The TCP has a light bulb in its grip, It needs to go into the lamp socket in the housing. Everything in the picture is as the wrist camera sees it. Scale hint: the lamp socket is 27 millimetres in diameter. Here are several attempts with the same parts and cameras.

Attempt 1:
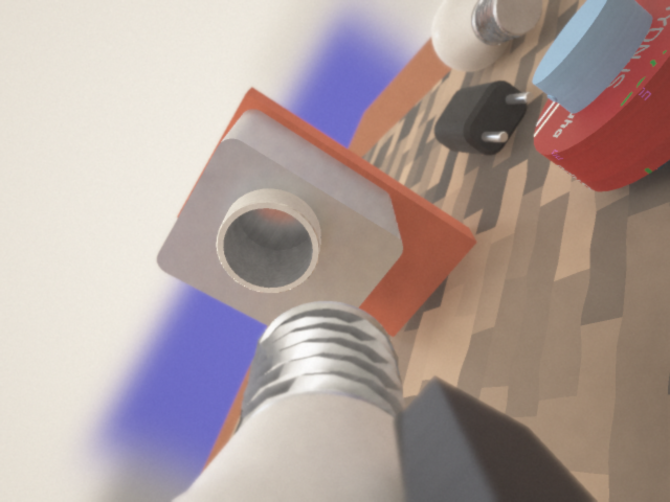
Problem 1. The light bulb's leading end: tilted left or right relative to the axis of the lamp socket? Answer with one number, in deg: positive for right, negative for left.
1
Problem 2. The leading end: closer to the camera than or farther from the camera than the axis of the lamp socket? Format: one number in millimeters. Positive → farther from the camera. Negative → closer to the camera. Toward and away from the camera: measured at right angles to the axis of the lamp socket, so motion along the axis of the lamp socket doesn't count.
-12.7
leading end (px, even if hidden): [326, 359]

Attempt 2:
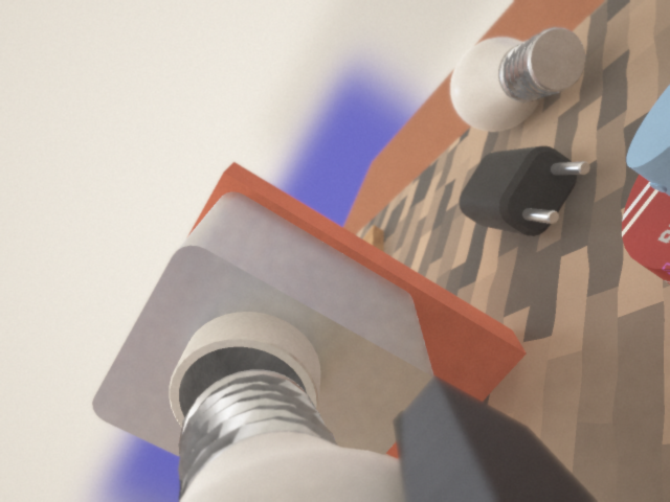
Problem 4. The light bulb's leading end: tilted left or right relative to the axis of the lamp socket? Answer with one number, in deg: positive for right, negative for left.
-13
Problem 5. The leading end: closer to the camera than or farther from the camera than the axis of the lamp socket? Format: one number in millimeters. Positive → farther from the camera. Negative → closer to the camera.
-2.5
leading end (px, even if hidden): [251, 432]

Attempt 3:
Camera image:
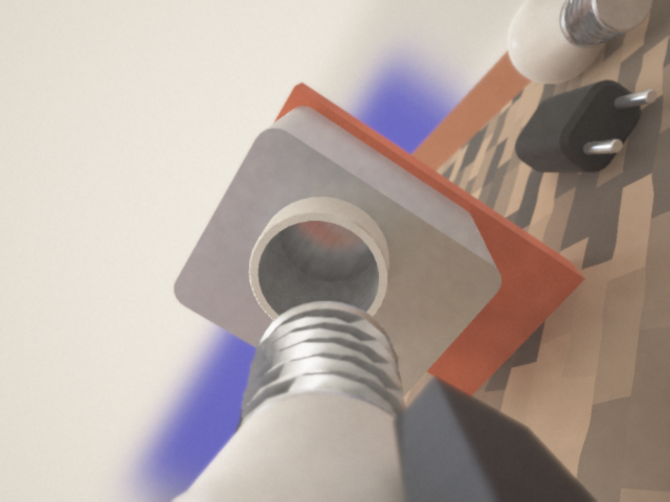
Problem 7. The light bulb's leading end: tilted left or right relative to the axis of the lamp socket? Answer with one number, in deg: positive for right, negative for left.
-5
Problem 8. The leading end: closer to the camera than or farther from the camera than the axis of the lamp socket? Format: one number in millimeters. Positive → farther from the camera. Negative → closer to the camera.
4.1
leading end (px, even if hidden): [326, 359]

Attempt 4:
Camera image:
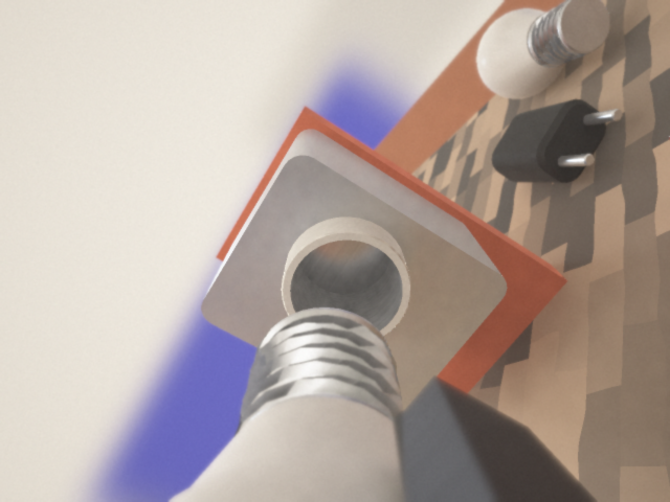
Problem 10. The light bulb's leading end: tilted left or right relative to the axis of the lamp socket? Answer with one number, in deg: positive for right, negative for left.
0
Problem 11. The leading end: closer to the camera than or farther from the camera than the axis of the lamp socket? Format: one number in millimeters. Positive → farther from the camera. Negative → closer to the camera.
-0.4
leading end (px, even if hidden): [324, 366]

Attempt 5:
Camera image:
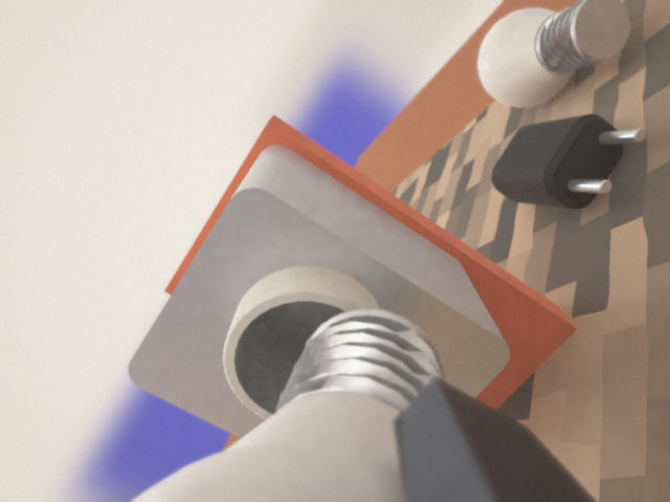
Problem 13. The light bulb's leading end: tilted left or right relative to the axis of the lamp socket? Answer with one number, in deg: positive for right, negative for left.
11
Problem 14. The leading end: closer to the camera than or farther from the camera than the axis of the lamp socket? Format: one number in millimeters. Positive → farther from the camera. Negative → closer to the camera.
-1.1
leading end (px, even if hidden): [372, 368]

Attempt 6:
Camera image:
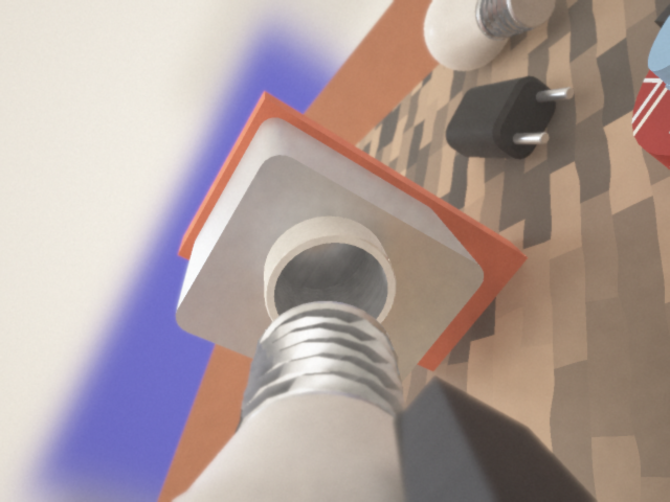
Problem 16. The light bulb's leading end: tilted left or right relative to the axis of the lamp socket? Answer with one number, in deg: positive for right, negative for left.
7
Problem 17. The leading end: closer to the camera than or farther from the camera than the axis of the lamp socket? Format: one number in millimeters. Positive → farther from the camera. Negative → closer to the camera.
-3.9
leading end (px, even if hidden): [326, 359]

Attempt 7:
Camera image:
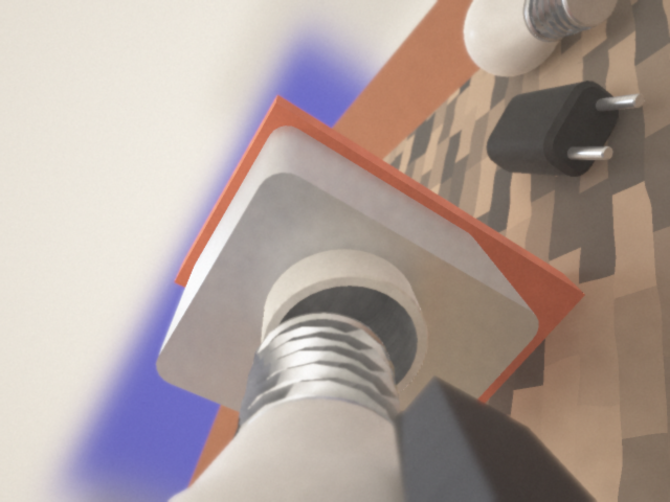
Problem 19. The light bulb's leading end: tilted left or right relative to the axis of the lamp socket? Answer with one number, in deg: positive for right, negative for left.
3
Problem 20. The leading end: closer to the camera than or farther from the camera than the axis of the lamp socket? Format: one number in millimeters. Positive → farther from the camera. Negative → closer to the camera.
2.5
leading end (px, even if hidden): [322, 370]

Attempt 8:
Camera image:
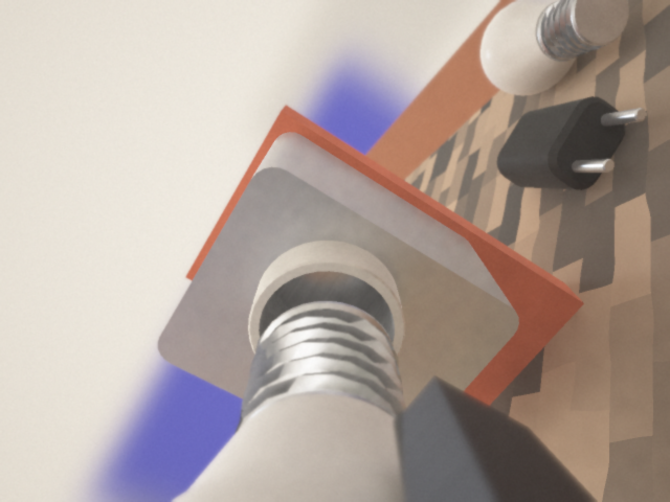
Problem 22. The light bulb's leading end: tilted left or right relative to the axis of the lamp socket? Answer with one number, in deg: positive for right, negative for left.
0
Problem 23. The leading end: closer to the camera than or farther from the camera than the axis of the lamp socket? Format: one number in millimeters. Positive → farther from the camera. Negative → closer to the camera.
0.0
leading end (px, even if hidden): [326, 359]
